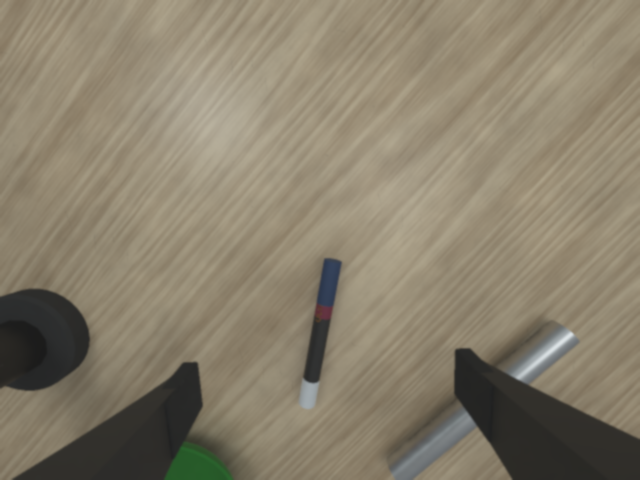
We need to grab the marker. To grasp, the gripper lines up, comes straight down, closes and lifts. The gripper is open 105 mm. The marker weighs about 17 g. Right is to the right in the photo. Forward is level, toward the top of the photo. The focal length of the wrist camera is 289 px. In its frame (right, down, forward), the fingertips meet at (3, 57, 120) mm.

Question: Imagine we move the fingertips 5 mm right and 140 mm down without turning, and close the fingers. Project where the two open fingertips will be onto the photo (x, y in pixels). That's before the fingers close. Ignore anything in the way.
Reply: (268, 284) and (385, 278)

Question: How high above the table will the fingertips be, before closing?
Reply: 7 mm

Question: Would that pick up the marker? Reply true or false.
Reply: true

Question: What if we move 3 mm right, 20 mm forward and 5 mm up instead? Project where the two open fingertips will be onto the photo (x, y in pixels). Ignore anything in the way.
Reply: (199, 344) and (469, 330)

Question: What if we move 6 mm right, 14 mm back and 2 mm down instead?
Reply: (219, 412) and (464, 399)

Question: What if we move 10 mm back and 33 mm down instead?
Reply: (226, 361) and (423, 351)
